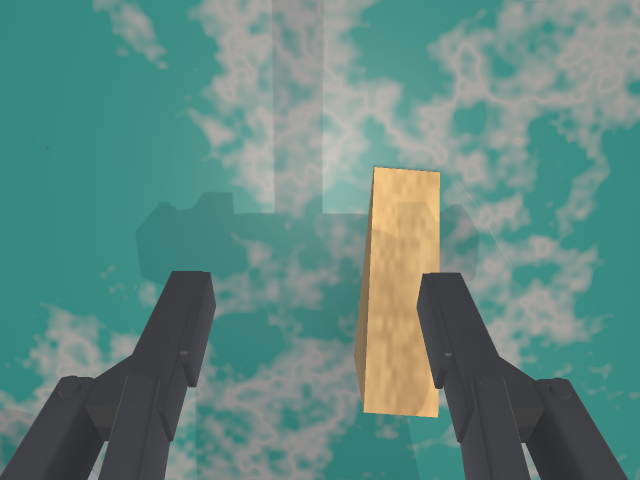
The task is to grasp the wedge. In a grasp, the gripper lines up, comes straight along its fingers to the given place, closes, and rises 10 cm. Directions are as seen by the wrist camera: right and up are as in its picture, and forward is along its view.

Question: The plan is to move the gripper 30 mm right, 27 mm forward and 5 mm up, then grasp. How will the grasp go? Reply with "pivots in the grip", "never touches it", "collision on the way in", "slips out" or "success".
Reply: never touches it

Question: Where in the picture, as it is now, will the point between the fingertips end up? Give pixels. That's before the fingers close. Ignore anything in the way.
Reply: (401, 266)
